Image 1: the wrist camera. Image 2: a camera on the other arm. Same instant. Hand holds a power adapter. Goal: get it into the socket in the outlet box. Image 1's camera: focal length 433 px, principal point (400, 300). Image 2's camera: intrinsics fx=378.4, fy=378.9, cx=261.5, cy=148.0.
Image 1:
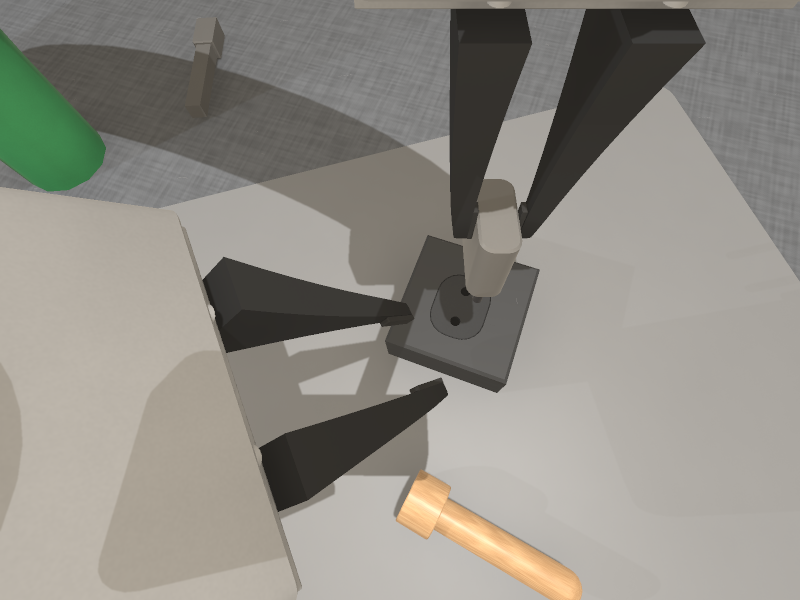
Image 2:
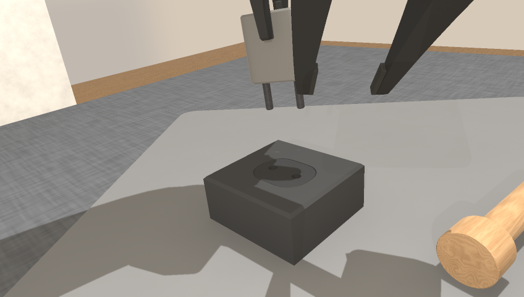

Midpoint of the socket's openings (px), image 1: (460, 306)
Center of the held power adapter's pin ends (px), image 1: (475, 281)
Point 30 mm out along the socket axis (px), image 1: (465, 285)
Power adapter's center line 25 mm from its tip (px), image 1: (484, 253)
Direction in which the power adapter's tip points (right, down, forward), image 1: [0.00, 0.44, 0.90]
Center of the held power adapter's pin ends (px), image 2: (285, 108)
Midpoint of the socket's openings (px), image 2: (284, 171)
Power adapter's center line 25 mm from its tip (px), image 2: (279, 64)
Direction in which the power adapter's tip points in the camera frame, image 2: [0.15, 0.93, 0.34]
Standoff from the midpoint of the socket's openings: 39.2 mm
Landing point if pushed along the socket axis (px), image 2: (289, 169)
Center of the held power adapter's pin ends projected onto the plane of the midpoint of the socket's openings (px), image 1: (467, 309)
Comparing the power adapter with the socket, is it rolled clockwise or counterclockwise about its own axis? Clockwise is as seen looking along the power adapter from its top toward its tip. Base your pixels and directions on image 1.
Counterclockwise
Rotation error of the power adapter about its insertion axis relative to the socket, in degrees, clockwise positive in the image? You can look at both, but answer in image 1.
-21
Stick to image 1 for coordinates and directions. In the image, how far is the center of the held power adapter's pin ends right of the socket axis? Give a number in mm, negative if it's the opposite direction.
4.1
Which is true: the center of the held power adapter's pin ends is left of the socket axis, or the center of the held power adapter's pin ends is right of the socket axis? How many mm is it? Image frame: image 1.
Right, 4.1 mm
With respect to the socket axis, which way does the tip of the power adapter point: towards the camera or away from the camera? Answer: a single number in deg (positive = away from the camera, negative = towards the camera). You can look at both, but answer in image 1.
-6
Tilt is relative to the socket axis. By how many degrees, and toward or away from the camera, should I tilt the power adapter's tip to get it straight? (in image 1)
6 degrees, away from the camera.
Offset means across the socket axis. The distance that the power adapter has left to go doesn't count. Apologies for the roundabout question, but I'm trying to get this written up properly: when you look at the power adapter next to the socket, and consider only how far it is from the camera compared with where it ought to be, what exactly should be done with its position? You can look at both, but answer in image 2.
Move it closer to the camera
